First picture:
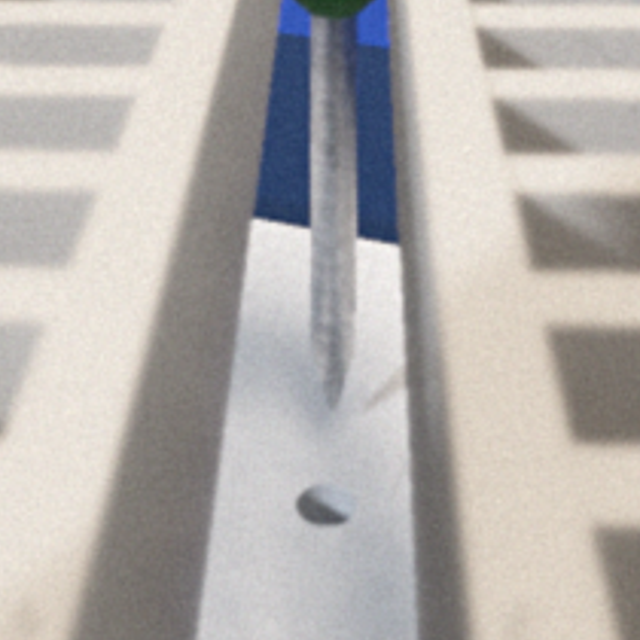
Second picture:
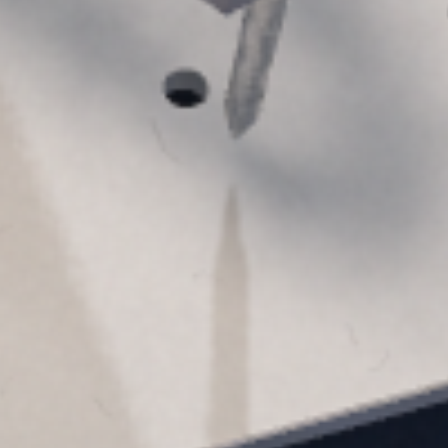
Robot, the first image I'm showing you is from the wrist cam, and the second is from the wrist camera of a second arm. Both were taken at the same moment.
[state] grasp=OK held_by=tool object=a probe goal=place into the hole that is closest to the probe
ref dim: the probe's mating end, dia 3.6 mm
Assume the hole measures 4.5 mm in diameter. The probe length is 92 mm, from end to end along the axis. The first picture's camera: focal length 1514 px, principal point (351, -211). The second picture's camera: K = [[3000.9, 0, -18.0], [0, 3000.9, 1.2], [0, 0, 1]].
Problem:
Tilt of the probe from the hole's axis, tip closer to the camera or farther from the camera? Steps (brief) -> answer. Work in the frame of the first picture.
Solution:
Tip at (332, 409)
30 mm back along its center line: (333, 54)
If it were straight, that would be at (343, 59)
The difference has a component of 4.7 px farther from the camera
At about 5.37 px/mm, that's 4.7 / 5.37 = 0.9 mm
Its upper end leans asin(0.9 / 30) = 2° that way, so its tip points closer to the camera
Final answer: closer
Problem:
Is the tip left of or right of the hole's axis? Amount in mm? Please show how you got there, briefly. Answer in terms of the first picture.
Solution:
Tip at (332, 409), hole at (326, 504)
Gap along the axis ≈ 2.2 mm
Pushed straight in, it lands at (331, 433)
Its miss has a component of 3.4 px right
Scale that way ≈ 12.93 px/mm
Offset = 3.4 / 12.93 = 0.3 mm
Final answer: 0.3 mm right
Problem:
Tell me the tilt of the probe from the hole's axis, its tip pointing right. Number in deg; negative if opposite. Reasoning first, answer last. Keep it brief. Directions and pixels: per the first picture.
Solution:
Tip at (332, 409)
30 mm back along its center line: (333, 54)
If it were straight, that would be at (343, 59)
The difference has a component of 10.0 px left
At about 13.27 px/mm, that's 10.0 / 13.27 = 0.8 mm
Its upper end leans asin(0.8 / 30) = 2° that way, so its tip points right
Final answer: 2
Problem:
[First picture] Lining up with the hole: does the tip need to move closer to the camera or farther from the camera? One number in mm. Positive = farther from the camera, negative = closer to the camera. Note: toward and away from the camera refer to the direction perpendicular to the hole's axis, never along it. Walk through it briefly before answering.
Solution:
The first picture: tip at (332, 409), hole at (326, 504)
The second picture: tip at (235, 137), hole at (185, 88)
Let g be the gap along the axis, d the offset away from the first picture's camera, and s the offset to the right in the first picture
s ≈ 0.3 mm
In the first picture it looks 6.9 mm out along the axis: 0.78 g + 0.63 d = 6.9
In the second picture it looks -4.2 mm out along the axis: 0.53 g - 0.63 d - 0.57 s = -4.2
Solving: g = 2.2 mm, d = 8.2 mm
Final answer: -8.2
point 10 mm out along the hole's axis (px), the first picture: (329, 387)
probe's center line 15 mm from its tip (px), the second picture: (254, 56)
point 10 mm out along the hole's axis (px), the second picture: (192, 33)
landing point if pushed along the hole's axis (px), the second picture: (233, 149)
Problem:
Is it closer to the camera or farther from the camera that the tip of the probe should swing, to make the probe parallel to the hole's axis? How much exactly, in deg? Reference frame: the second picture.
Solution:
0°
